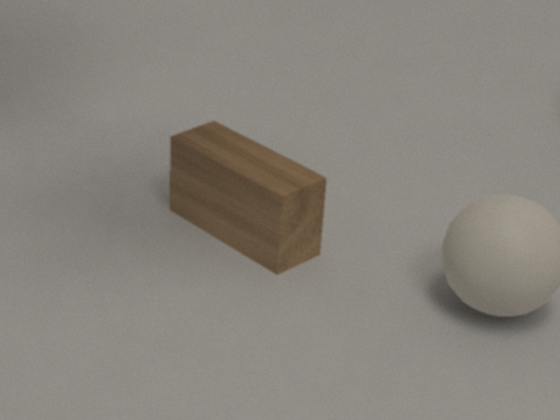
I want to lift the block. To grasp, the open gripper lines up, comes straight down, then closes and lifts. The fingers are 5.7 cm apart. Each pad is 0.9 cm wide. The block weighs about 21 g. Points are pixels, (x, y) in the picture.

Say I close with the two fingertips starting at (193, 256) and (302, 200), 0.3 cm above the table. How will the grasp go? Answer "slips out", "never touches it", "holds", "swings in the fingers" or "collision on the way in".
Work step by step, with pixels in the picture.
Way in: clear.
The fingers overlap it by 2.7 cm from their tips.
Width at the pads: 2.0 cm
Once gripped, the pads press on it head-on.
Weight: about 21 g
Center of mass: (244, 194), 0.3 cm horizontally from the middle of where it's gripped
The pads can hold that.
Answer: holds
